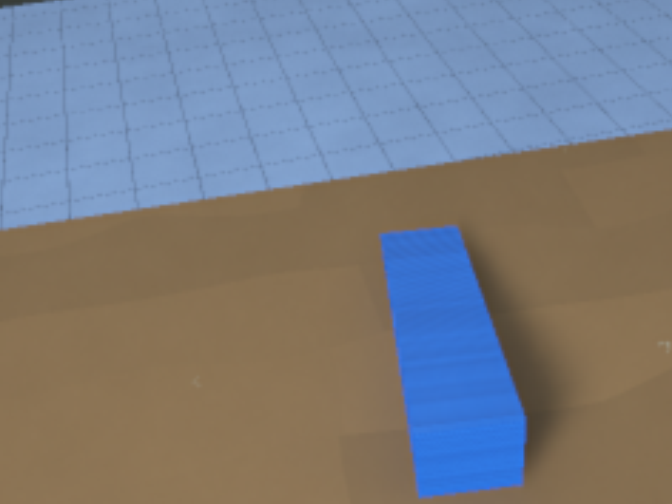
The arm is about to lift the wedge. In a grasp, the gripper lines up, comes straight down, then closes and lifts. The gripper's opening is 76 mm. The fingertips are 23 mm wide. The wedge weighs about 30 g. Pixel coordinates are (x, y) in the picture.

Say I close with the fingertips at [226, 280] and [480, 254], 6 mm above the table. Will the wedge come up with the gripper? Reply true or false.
false
